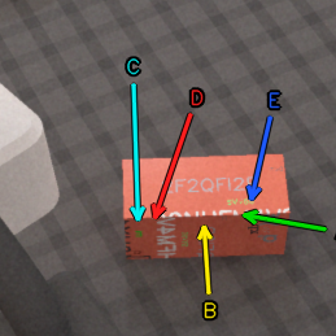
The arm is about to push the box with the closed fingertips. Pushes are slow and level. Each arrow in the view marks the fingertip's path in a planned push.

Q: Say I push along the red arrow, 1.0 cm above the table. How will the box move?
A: It slides, and turns counterclockwise by about 35° (seen from above).
